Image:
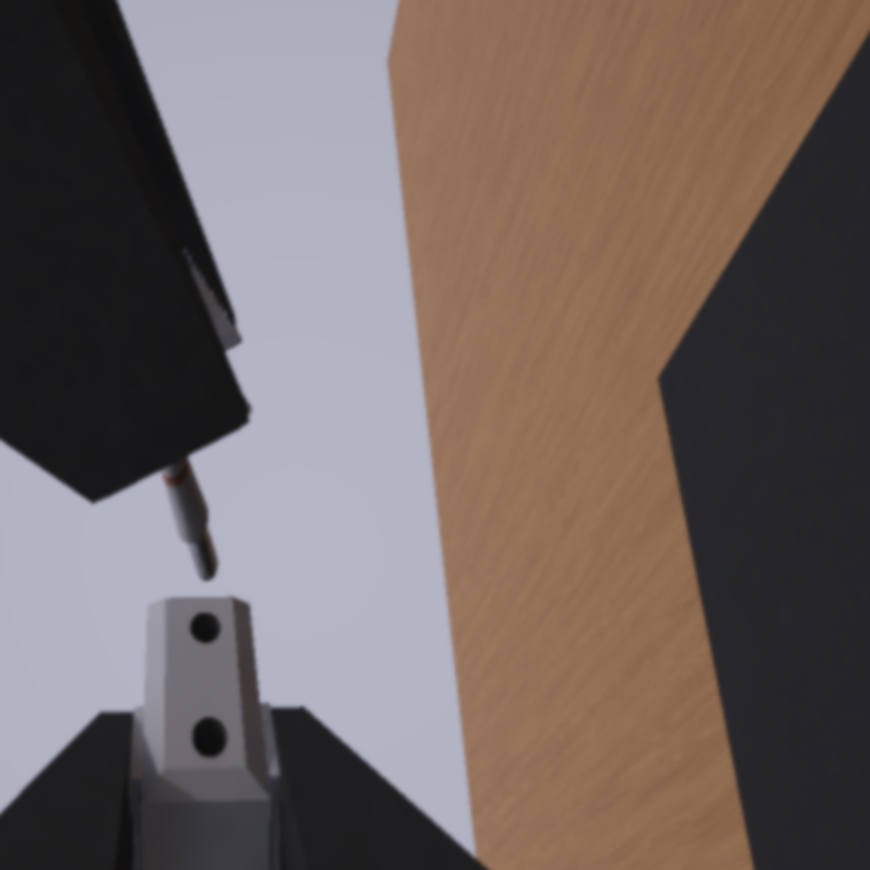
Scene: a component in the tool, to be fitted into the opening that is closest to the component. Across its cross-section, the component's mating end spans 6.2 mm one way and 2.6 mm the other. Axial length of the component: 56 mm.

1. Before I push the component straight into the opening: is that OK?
No. Swing the component's tail end 14 degrees right and 11 degrees to the far side, pivoting on its tip. Shift the component 4.0 mm to the near side. Then slide it straight in.

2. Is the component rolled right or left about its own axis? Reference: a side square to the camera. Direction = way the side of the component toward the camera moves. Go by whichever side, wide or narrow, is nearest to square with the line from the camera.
left

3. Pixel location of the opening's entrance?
x=205, y=627

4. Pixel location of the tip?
x=207, y=565

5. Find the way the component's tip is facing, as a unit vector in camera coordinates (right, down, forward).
[0.21, 0.77, 0.60]

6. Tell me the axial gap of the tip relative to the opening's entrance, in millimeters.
5.7

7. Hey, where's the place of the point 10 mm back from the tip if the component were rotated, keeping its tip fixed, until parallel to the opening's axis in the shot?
x=206, y=484

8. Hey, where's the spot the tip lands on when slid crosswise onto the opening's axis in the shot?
x=204, y=582
